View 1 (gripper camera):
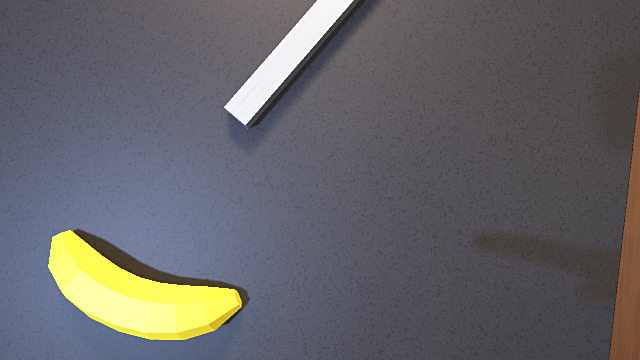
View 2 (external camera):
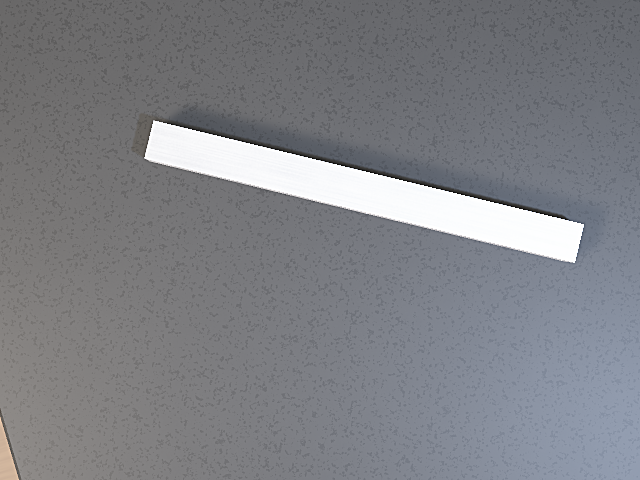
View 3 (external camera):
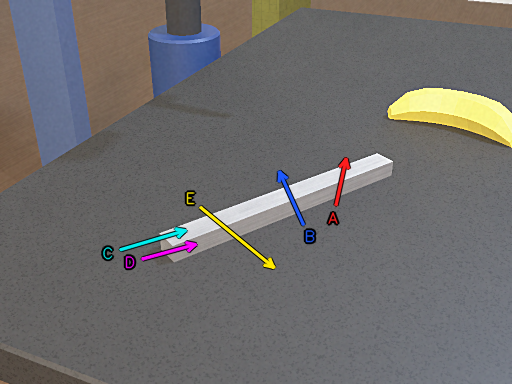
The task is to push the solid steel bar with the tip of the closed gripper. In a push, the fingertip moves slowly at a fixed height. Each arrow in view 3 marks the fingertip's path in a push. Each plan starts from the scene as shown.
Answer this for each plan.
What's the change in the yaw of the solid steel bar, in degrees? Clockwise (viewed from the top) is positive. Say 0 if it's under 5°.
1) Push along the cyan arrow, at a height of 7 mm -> 0
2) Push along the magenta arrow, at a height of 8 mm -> 0
